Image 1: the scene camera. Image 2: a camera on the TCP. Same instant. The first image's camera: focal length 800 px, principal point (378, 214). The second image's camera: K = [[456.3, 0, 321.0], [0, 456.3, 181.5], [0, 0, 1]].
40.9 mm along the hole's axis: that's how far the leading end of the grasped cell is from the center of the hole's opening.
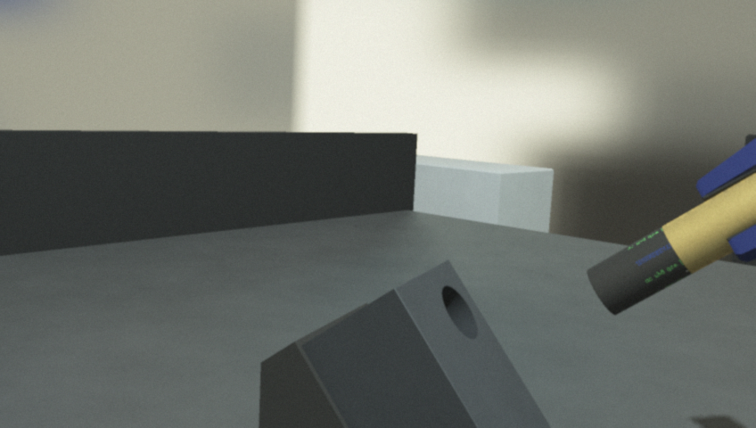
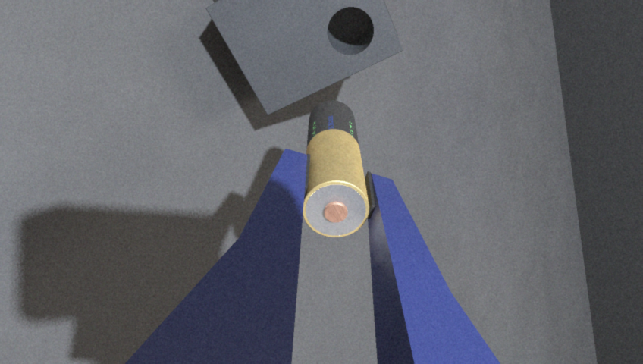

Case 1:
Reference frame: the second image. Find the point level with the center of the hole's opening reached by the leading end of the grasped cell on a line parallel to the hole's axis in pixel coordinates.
(331, 90)
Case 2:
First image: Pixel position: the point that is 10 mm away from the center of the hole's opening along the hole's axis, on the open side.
(483, 298)
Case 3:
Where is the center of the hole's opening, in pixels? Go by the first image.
(460, 312)
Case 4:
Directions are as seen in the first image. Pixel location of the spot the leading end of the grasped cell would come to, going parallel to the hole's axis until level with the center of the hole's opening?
(503, 345)
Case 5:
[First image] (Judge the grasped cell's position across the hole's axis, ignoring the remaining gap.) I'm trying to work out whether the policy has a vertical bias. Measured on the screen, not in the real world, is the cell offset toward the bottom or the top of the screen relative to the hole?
Bottom
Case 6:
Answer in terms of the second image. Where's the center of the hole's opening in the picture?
(350, 31)
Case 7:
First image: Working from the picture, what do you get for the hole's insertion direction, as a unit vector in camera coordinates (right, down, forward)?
[-0.77, 0.51, 0.38]
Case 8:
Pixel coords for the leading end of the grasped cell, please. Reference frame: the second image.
(331, 122)
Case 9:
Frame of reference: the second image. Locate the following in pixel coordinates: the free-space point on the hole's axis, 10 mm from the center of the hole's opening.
(351, 36)
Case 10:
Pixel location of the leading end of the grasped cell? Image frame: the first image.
(601, 292)
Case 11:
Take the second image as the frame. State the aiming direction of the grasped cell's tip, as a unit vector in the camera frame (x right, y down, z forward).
[0.00, -0.49, 0.87]
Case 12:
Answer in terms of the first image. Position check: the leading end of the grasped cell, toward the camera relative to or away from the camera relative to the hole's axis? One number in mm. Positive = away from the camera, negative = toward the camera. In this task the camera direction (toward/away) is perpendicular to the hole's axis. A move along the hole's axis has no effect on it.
+22.1
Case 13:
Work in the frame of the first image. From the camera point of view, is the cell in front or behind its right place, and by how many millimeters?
Behind, 22.1 mm
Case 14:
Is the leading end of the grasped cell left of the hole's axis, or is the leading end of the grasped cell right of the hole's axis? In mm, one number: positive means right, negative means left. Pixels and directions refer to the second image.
-8.3
